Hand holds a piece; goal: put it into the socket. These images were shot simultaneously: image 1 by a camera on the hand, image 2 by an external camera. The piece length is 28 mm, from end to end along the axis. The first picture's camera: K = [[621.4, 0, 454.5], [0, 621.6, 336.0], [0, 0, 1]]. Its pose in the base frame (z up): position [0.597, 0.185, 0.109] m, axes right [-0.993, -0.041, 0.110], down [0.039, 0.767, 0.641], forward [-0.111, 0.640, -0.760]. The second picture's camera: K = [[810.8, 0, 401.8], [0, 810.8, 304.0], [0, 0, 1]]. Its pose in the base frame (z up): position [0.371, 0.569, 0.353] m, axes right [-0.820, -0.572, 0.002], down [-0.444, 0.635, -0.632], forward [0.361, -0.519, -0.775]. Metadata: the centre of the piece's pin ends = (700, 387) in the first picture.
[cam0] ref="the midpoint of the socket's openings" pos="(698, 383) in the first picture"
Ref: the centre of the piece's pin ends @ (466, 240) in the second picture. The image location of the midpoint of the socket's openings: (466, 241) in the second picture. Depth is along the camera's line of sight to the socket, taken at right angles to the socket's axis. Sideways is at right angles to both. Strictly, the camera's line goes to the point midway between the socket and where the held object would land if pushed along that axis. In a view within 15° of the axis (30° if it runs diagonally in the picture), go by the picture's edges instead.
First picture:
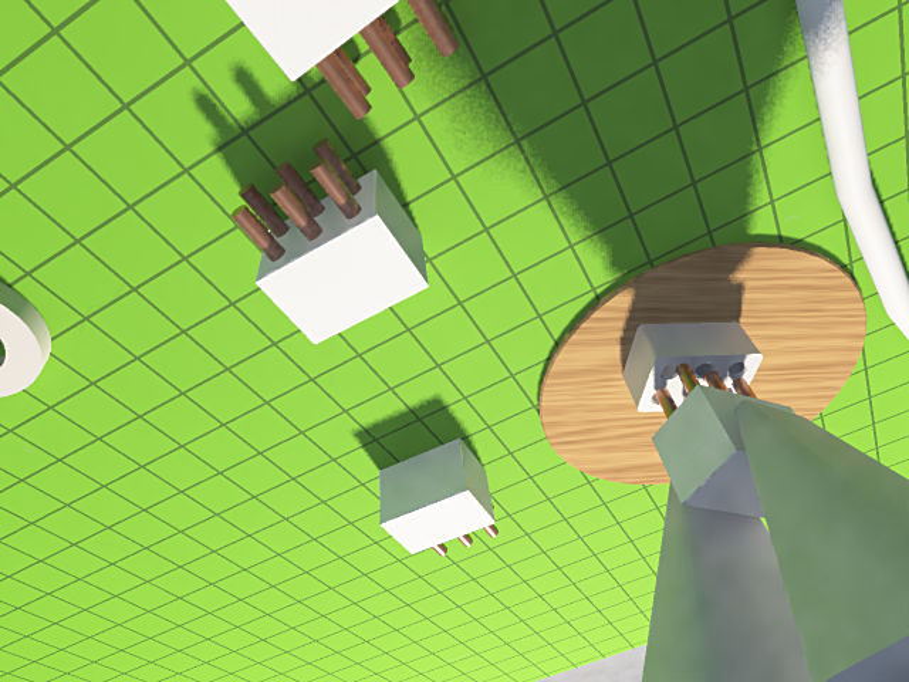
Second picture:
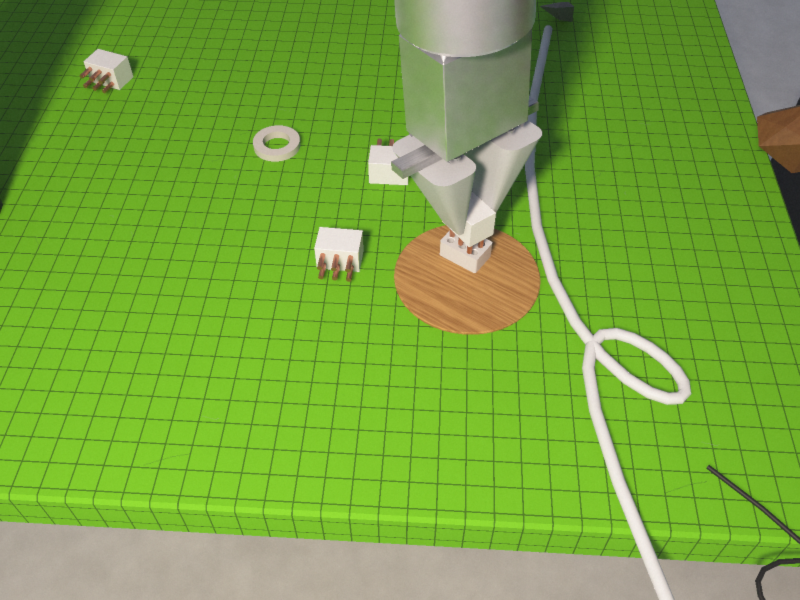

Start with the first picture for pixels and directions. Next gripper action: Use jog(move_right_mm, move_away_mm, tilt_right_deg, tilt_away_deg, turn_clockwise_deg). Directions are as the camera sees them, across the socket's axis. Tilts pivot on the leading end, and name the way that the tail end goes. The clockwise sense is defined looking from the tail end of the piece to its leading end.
jog(0.2, -0.3, 0, 0, -19)
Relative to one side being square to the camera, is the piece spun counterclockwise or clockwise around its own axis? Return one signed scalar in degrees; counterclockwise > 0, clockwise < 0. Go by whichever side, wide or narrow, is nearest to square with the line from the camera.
34.3
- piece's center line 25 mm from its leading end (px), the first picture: (752, 476)
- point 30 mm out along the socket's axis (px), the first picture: (762, 492)
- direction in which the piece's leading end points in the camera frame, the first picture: [-0.11, -0.64, 0.76]
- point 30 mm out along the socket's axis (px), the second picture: (469, 203)
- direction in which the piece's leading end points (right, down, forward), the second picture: [0.00, 0.63, 0.77]
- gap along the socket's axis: 1.0 mm
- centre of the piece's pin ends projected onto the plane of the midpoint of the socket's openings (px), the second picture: (466, 242)
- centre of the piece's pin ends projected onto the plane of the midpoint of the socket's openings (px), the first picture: (698, 384)
